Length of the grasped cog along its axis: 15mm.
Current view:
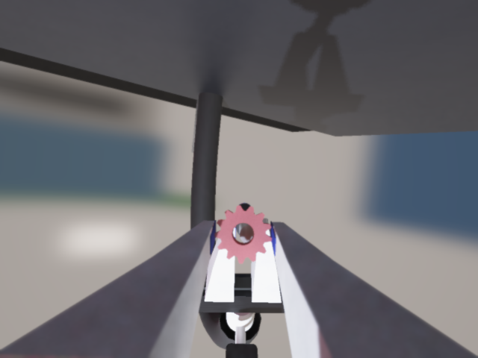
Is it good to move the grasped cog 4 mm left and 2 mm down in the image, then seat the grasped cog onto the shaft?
Not yet. That move goes the wrong way. Swing the grasped cog's back end 3.0° right and 8.7° down in the image, pivoting on its leading end. Shift the grasped cog 4 mm right and 2 mm down in the image. Then guide it straight on.
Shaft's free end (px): (249, 234)
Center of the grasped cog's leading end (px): (243, 232)
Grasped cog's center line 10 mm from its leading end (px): (243, 233)
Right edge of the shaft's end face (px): (258, 234)
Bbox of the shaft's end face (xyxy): [239, 225, 258, 243]
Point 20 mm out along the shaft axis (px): (250, 242)
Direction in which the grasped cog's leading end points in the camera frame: [0.04, 0.13, 0.99]
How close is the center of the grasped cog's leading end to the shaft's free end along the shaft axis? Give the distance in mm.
Can't tell exactly when looking along the axis: about 0 to 14 mm. A side view would help.
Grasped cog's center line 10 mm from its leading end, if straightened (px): (244, 235)
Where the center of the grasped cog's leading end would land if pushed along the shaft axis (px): (243, 231)
